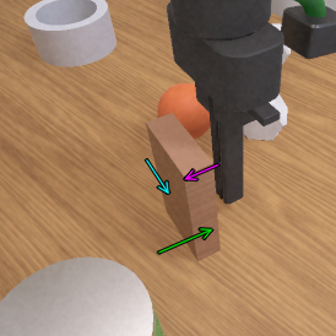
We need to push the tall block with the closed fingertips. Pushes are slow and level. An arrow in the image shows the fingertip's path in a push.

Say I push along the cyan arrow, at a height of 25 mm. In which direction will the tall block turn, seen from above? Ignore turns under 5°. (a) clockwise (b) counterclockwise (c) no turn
c
